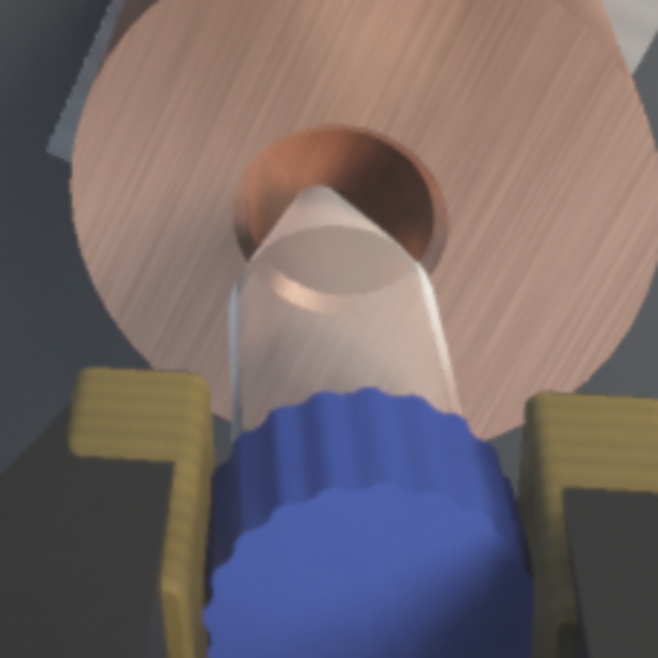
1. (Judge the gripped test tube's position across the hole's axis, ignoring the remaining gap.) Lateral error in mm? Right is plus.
-2.2 mm
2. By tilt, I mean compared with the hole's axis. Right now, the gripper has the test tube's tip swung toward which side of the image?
Left
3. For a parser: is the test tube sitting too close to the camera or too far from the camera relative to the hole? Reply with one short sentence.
It is too close to the camera.
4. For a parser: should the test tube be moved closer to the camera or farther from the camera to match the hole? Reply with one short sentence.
It should be moved farther from the camera.
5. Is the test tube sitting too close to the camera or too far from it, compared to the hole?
Too close
